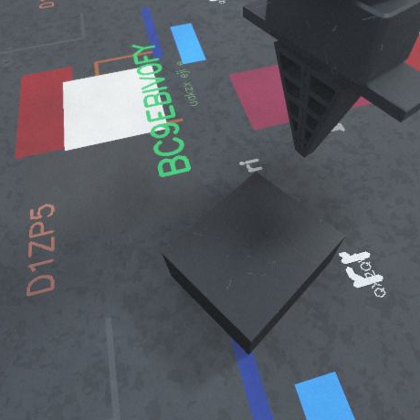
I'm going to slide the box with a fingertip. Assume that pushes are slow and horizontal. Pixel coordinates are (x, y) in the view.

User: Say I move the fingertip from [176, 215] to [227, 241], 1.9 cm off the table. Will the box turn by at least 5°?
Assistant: No
